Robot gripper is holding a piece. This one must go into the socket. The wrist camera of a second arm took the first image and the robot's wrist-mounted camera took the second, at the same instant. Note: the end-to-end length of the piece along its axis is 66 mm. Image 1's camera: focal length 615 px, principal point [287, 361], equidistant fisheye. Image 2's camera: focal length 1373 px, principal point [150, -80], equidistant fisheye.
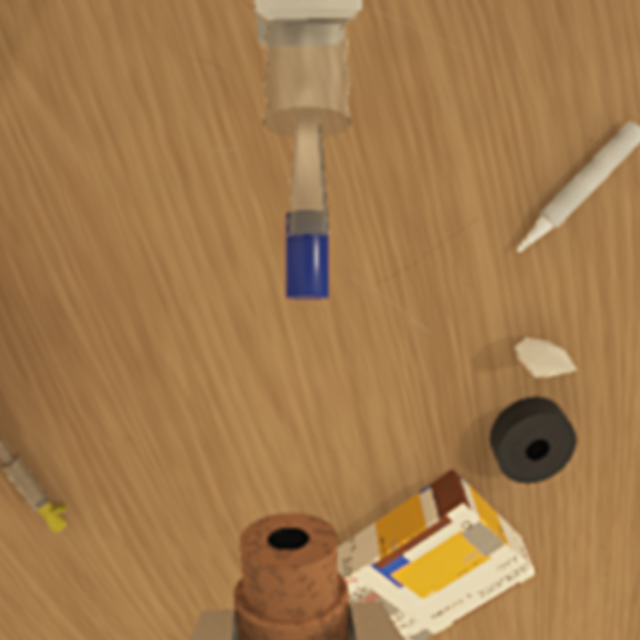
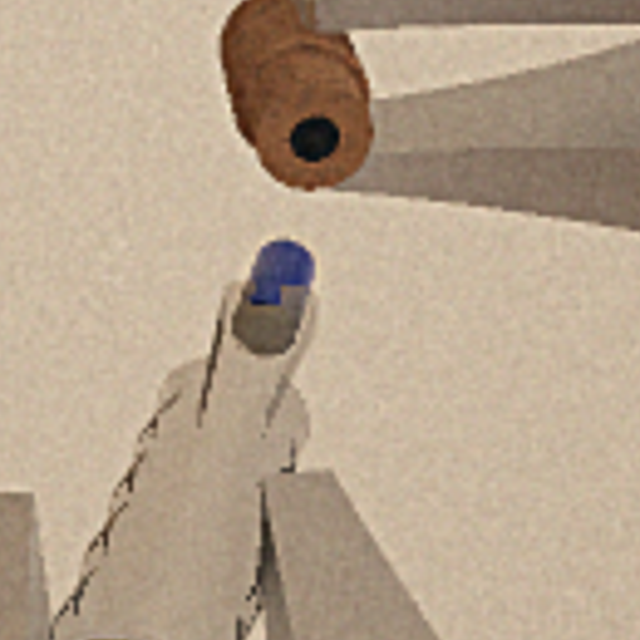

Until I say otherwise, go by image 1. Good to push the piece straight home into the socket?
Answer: Not yet. Tilt the piece's back end 2.5° left and 17.5° towards the camera, pivoting on its tip. Move the piece 3.5 mm left and 7.2 mm towards the camera. Then push it straight in.
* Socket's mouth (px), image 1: [288, 538]
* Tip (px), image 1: [307, 298]
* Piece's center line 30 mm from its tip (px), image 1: [306, 70]
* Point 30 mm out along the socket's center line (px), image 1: [276, 305]
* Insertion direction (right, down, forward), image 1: [0.04, 0.95, 0.31]
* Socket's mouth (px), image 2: [314, 139]
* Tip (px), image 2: [285, 264]
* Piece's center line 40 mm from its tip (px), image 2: [171, 584]
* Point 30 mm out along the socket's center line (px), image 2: [369, 298]
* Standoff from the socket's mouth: 29.2 mm
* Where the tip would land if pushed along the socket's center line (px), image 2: [246, 112]
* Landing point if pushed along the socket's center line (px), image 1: [314, 508]

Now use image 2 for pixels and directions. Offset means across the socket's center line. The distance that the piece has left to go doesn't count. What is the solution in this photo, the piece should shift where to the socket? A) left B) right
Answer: B
